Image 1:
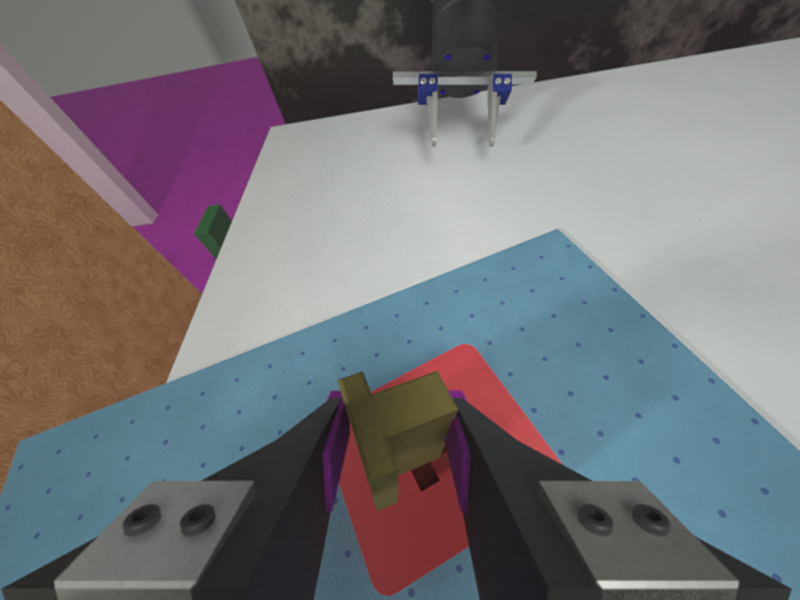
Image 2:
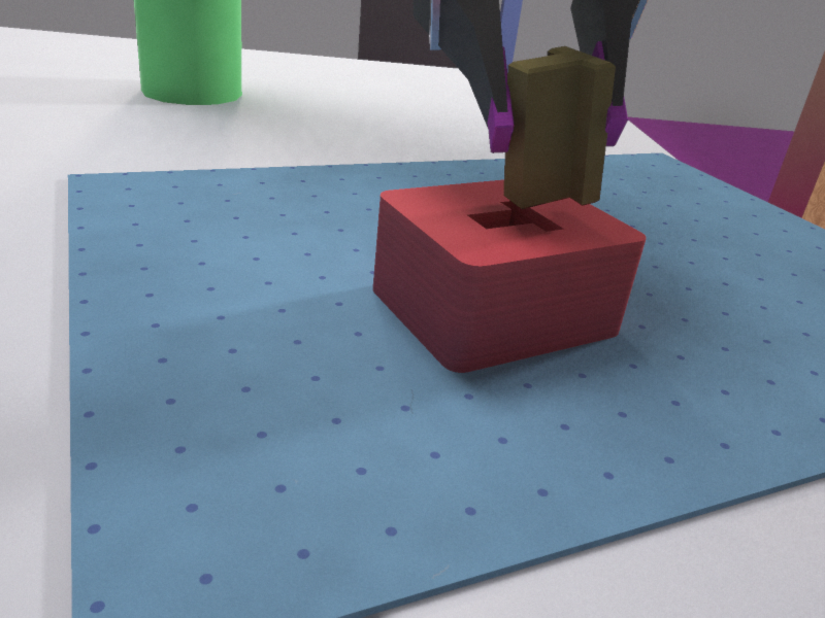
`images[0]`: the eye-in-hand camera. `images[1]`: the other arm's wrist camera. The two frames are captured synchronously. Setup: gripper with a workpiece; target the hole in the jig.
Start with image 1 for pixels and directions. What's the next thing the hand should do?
Tilt the workpiece's tail end 8.3 degrees left and 4.0 degrees down in the image, pivoting on its leading end. Twist it 4.4 degrees counterclockwise, as seen from its tail end. Shift the workpiece 14.2 mm right and 8.0 mm up in the image. Then slide it straight in.
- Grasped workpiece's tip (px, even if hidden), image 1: (399, 456)
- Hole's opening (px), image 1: (434, 437)
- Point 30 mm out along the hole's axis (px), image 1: (430, 416)
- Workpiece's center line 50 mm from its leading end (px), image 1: (401, 406)
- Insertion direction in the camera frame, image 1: [0.14, 0.58, 0.80]
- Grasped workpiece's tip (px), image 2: (544, 196)
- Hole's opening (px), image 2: (508, 217)
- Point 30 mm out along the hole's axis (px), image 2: (523, 139)
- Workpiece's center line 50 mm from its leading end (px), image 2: (554, 62)
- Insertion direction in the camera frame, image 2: [-0.10, 0.86, 0.49]
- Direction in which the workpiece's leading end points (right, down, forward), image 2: [0.04, 0.83, 0.56]
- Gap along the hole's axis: 6.6 mm
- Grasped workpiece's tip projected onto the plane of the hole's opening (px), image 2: (541, 212)
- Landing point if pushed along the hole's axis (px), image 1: (401, 459)
